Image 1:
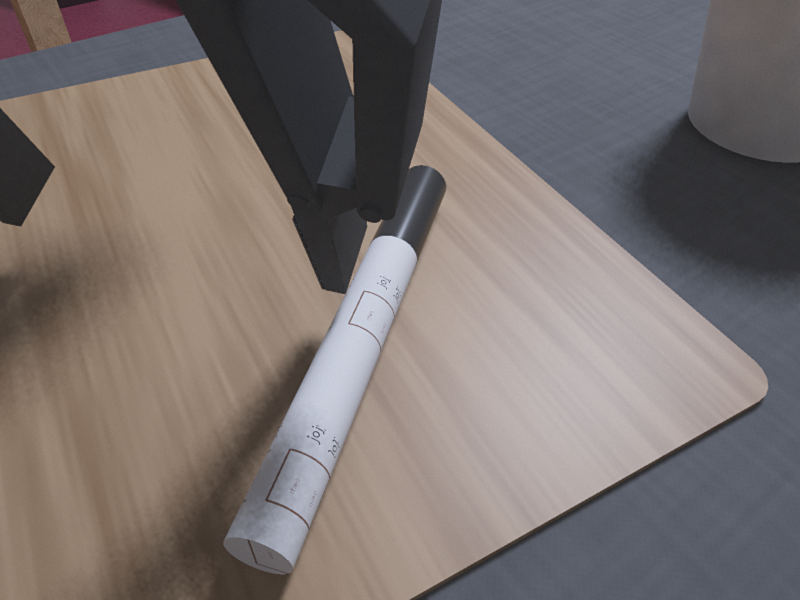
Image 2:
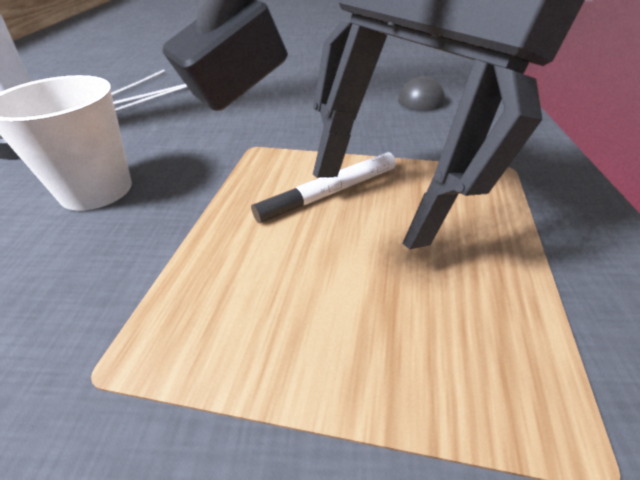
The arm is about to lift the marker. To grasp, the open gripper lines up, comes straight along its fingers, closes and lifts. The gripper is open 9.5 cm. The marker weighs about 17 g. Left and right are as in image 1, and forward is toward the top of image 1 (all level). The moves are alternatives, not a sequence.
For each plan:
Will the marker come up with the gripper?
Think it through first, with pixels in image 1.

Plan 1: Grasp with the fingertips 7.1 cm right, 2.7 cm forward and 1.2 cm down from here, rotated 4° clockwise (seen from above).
Open fingertips: (292, 175) and (559, 236)
Their height above the table: 1.2 cm
Way in: clear.
The fingers overlap it by 0.9 cm from their tips.
Width at the pads: 1.5 cm
Once gripped, the pads press on it about 5° from head-on.
Weight: about 17 g
Center of mass: (363, 321)
The pads can hold that.
Answer: Yes

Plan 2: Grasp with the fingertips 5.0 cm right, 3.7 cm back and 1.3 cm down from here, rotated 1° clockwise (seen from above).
Open fingertips: (183, 315) and (520, 393)
Their height above the table: 1.2 cm
Way in: clear.
The fingers overlap it by 0.9 cm from their tips.
Width at the pads: 1.5 cm
Once gripped, the pads press on it head-on.
Weight: about 17 g
Center of mass: (363, 321)
The pads can hold that.
Answer: Yes

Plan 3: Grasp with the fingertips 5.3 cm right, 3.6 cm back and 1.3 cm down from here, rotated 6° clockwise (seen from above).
Open fingertips: (206, 302) and (530, 407)
Their height above the table: 1.1 cm
Way in: clear.
The fingers overlap it by 1.0 cm from their tips.
Width at the pads: 1.6 cm
Once gripped, the pads press on it about 10° from head-on.
Weight: about 17 g
Center of mass: (363, 321)
The pads can hold that.
Answer: Yes

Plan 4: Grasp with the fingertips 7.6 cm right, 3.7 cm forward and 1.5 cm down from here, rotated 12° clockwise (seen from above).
Open fingertips: (317, 158) and (563, 236)
Their height above the table: 0.9 cm
Way in: clear.
The fingers overlap it by 1.2 cm from their tips.
Width at the pads: 1.7 cm
Once gripped, the pads press on it head-on.
Weight: about 17 g
Center of mass: (363, 321)
The pads can hold that.
Answer: Yes

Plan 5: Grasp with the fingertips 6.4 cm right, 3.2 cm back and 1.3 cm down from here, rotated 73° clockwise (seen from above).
Open fingertips: (391, 228) and (404, 501)
Their height above the table: 1.1 cm
Way in: a finger hits the marker at (394, 217).
Answer: No
